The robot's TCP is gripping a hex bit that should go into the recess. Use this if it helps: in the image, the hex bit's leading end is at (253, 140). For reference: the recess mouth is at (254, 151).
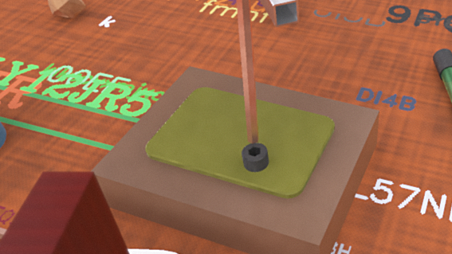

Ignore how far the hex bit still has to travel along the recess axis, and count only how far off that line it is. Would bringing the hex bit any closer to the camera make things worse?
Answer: No
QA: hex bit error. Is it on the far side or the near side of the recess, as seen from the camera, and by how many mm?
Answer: Far side, 5.2 mm
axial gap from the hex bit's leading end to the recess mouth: 0.3 mm
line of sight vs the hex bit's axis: 51 deg
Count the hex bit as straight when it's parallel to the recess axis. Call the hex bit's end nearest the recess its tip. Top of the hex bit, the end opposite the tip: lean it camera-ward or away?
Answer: Camera-ward
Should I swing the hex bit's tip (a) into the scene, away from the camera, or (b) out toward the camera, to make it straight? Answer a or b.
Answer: a
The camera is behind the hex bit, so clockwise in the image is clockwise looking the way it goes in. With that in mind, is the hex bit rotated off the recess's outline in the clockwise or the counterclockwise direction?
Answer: It's rotated off in the clockwise direction.
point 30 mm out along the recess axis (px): (243, 86)
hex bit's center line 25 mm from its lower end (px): (249, 83)
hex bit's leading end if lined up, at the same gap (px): (254, 150)
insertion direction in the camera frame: [0.01, 0.72, 0.70]
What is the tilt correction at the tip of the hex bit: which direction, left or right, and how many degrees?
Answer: Right, 4°
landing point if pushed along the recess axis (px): (253, 141)
